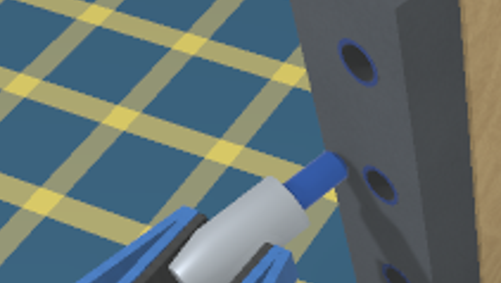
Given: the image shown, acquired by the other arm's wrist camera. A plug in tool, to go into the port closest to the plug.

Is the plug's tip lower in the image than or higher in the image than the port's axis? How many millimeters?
higher, 7.1 mm
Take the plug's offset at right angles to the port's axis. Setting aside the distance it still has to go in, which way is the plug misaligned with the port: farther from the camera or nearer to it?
Farther
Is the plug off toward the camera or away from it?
away
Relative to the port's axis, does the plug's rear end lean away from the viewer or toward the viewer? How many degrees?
away, 9.7°
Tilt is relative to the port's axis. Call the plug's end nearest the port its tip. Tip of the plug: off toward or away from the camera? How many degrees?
Toward, 9.7°
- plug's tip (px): (340, 161)
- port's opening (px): (380, 185)
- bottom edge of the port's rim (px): (392, 200)
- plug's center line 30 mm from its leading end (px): (195, 273)
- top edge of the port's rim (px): (367, 170)
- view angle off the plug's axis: 74.6°
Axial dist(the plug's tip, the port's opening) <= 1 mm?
yes
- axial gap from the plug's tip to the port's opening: 0.5 mm
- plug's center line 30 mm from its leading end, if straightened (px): (202, 272)
